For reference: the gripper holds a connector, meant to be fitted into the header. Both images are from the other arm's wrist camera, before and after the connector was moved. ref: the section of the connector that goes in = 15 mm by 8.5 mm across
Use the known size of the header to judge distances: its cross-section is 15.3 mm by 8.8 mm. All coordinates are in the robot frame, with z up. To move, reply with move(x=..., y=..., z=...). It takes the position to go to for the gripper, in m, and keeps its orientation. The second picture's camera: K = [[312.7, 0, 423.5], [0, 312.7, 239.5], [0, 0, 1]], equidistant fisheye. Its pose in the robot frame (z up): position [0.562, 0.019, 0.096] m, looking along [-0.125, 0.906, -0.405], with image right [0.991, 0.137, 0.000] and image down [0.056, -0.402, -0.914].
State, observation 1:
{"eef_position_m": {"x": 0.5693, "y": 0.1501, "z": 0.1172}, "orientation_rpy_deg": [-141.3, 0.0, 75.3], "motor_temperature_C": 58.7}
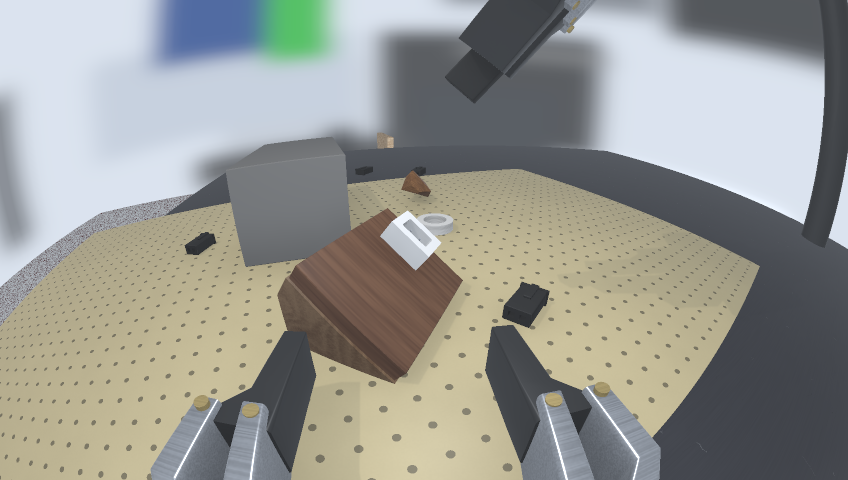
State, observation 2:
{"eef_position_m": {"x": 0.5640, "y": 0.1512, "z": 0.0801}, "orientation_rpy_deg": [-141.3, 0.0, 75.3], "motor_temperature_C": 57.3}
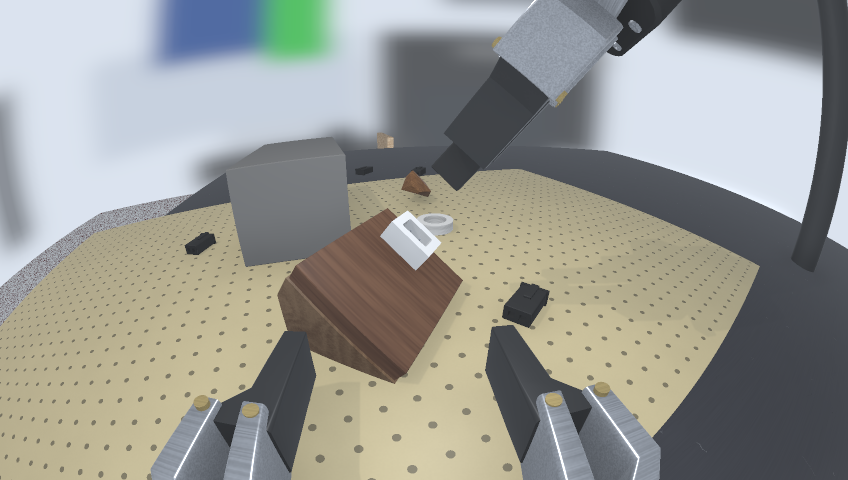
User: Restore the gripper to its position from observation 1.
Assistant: move(x=0.5693, y=0.1501, z=0.1172)
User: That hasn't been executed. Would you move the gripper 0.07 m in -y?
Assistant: move(x=0.5640, y=0.0812, z=0.0801)
